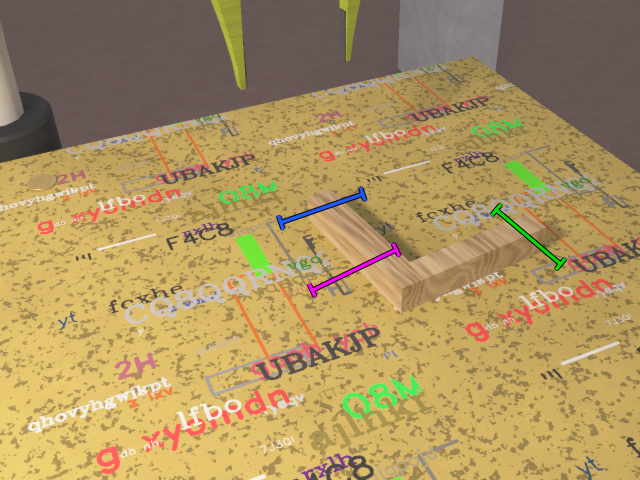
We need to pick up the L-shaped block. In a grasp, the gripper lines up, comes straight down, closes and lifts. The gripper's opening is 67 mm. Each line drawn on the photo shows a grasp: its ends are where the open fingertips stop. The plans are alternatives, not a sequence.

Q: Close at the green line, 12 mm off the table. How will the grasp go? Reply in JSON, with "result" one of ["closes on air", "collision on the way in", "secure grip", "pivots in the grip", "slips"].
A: {"result": "secure grip"}

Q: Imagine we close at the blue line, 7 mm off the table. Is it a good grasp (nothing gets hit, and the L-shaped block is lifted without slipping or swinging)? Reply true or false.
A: true
